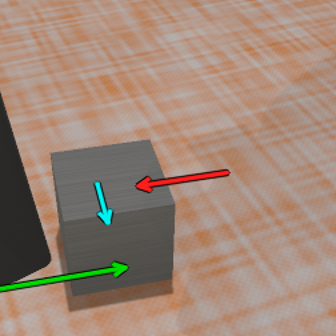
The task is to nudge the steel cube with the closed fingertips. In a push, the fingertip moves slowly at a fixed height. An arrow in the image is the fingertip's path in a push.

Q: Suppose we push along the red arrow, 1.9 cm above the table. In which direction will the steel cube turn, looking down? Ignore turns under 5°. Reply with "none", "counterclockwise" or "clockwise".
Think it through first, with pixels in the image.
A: The push goes from (227, 172) to (138, 185).
In the image, it goes mostly left.
The center of mass is at (111, 216).
The push's line passes above the center of mass.
Pushing left, above the center of mass, turns it counterclockwise.
Answer: counterclockwise
